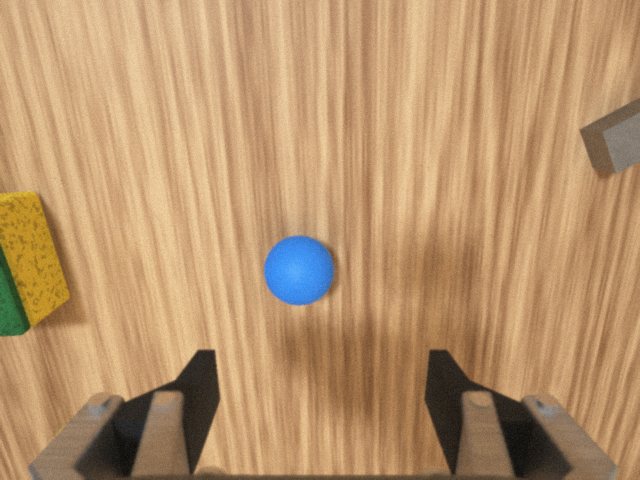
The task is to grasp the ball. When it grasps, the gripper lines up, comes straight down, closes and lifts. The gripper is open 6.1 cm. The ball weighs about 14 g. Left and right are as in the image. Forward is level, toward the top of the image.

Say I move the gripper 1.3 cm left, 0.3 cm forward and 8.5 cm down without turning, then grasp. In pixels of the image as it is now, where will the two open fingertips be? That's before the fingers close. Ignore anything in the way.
[234, 257] and [358, 257]

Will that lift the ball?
Yes

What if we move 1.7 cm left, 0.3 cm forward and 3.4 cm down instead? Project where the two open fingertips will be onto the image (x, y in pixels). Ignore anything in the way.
[195, 307] and [359, 307]

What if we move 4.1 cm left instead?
[76, 375] and [284, 375]
